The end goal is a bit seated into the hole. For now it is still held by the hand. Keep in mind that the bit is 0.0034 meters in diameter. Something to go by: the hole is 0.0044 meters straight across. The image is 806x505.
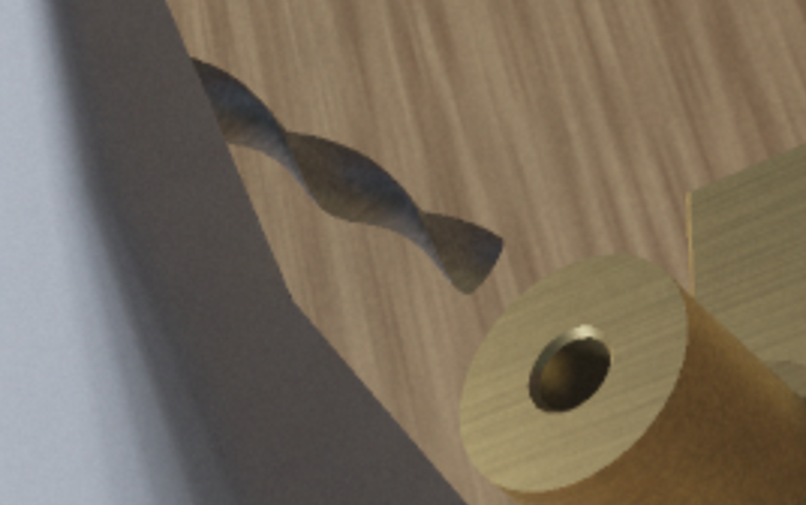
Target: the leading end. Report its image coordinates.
(484, 266)

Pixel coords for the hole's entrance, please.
(569, 369)

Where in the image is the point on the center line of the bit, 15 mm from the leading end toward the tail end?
(250, 127)

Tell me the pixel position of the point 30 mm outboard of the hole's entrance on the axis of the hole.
(180, 25)

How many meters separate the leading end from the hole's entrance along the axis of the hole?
0.0085 m

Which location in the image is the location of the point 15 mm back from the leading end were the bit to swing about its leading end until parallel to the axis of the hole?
(288, 92)

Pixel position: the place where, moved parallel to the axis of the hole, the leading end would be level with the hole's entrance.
(587, 358)

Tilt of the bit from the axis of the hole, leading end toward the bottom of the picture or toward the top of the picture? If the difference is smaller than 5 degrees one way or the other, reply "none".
Up

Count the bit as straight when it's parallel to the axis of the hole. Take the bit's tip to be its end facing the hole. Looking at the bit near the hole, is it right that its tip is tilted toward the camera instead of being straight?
Yes

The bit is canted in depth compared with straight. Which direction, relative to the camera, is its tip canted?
Toward the camera
